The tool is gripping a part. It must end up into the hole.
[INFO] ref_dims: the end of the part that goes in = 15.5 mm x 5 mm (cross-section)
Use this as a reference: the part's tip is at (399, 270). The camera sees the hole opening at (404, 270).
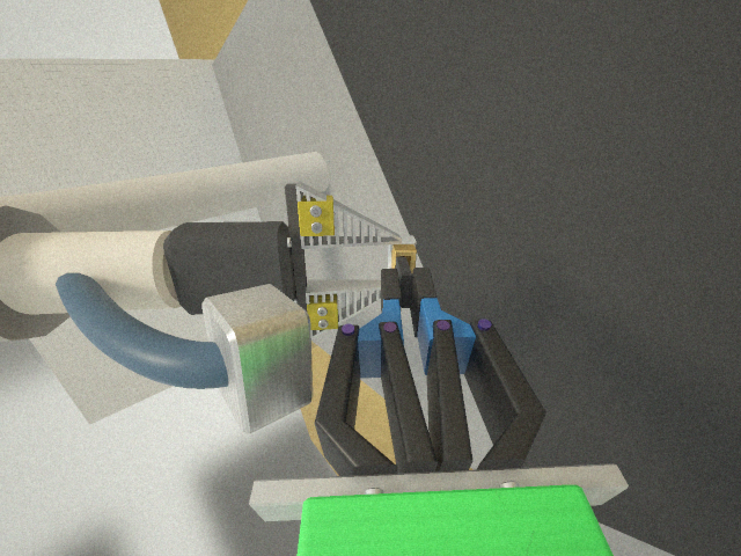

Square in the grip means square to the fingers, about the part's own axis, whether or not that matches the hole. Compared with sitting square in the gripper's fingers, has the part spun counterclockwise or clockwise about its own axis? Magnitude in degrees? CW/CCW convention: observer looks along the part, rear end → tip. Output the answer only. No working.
Clockwise, 3°
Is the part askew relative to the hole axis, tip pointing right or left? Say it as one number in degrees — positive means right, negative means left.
0
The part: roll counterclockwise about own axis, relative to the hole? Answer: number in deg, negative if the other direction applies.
-1
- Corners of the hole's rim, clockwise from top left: (400, 256), (411, 256), (409, 284), (398, 284)
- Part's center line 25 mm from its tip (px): (405, 290)
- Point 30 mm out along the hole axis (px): (413, 295)
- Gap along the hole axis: 0.2 mm
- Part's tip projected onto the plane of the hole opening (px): (399, 270)
